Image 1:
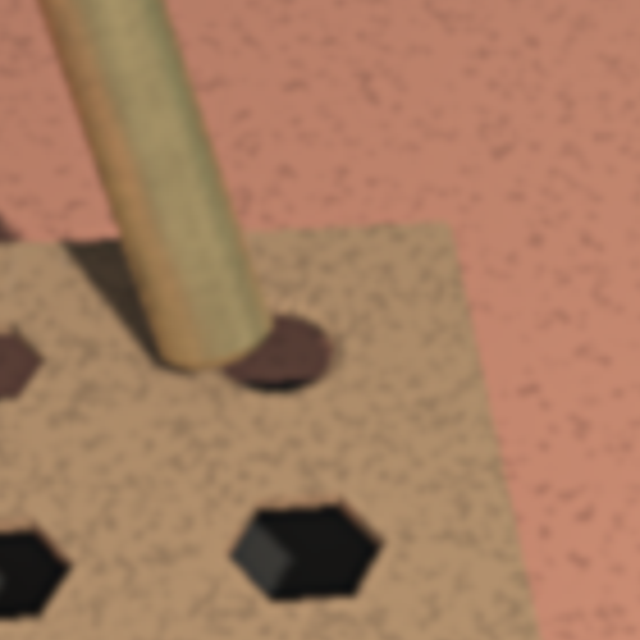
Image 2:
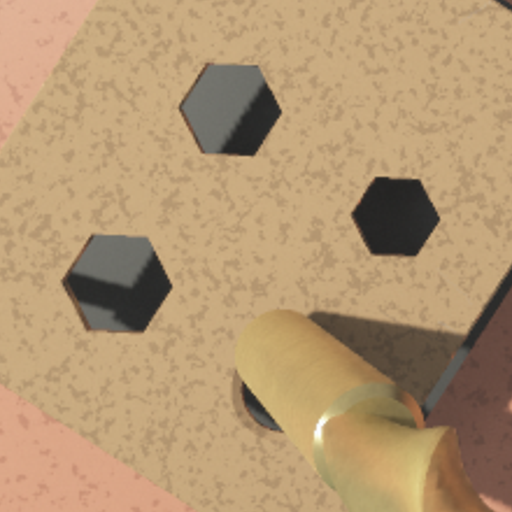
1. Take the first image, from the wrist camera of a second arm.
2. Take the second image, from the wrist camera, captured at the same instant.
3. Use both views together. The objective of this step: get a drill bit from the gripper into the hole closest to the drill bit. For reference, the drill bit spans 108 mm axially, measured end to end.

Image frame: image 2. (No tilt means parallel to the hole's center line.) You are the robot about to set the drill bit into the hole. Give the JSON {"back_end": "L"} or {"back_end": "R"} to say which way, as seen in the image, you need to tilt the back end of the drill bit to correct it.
{"back_end": "L"}
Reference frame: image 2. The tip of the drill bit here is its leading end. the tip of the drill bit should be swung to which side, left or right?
right
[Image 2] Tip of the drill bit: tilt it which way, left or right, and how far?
29° to the right
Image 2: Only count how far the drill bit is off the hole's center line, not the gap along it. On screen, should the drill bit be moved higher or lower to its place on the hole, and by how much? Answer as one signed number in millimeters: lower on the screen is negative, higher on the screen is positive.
-7 mm
